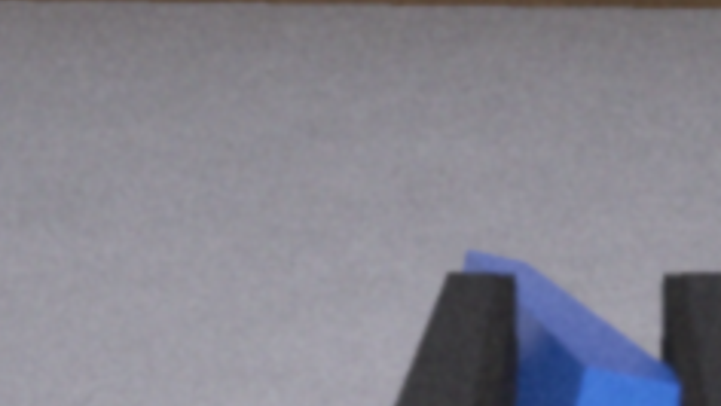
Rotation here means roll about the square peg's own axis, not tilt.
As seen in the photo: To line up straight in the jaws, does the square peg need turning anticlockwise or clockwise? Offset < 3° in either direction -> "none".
anticlockwise
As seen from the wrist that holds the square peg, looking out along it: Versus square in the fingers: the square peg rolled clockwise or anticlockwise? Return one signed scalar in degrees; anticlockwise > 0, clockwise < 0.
-14
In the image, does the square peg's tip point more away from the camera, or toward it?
away
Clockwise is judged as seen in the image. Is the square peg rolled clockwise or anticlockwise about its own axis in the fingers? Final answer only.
clockwise
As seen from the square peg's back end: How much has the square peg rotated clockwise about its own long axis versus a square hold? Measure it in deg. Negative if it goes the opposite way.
14
